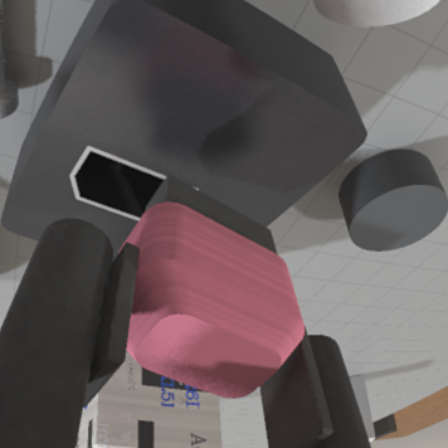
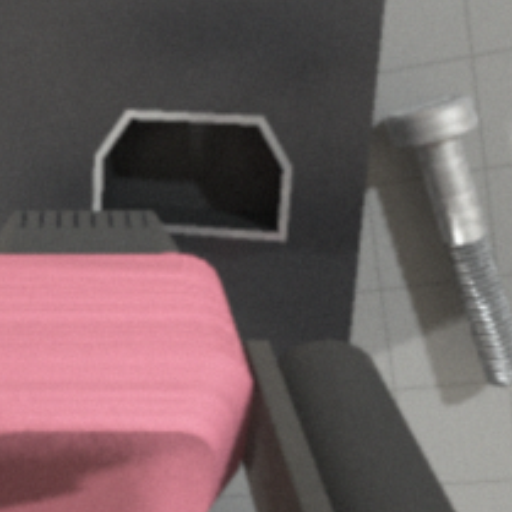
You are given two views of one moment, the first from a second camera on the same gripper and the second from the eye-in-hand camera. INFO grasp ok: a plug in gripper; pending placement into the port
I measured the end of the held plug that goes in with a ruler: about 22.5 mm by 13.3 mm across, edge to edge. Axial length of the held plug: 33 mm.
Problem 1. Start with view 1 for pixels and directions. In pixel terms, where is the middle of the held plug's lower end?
(201, 228)
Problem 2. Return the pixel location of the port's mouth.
(128, 190)
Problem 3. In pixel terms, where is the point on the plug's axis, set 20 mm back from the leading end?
(205, 298)
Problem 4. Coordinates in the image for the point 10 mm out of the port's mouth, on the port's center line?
(125, 230)
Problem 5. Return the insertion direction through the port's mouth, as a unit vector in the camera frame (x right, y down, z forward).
[-0.04, -0.74, 0.67]
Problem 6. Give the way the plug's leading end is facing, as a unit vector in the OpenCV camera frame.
[-0.01, -0.46, 0.89]
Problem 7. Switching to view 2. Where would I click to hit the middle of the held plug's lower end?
(83, 258)
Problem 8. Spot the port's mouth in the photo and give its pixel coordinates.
(190, 174)
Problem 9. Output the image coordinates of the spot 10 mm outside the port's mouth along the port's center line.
(186, 189)
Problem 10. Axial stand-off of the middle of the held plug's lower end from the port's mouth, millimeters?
11.1 mm
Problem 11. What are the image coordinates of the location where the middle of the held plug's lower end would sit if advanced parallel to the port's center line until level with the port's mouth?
(98, 235)
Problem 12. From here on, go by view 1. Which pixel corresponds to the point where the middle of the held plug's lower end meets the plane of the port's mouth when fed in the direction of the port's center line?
(199, 184)
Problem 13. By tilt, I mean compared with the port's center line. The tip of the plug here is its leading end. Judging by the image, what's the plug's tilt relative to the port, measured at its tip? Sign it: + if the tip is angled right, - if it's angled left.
2.3°
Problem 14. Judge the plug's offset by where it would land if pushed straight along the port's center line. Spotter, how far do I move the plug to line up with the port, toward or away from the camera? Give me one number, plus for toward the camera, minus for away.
-2.1 mm
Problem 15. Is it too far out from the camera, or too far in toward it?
Too far in toward the camera, 2.1 mm.
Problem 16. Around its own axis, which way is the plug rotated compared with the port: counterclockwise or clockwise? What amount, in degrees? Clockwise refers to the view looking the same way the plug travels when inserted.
0.2° clockwise
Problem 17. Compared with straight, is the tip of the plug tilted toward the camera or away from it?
The tip is tilted 20.7° away from the camera.
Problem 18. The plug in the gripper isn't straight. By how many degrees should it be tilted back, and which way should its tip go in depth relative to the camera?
20.7°, tip toward the camera
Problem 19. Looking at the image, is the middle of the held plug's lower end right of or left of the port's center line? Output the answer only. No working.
Right
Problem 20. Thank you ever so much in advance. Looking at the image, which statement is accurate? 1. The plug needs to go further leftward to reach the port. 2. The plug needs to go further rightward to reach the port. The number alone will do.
1
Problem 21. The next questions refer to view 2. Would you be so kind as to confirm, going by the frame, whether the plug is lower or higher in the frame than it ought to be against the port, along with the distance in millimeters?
Lower, 8.6 mm
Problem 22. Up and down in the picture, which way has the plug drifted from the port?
Down
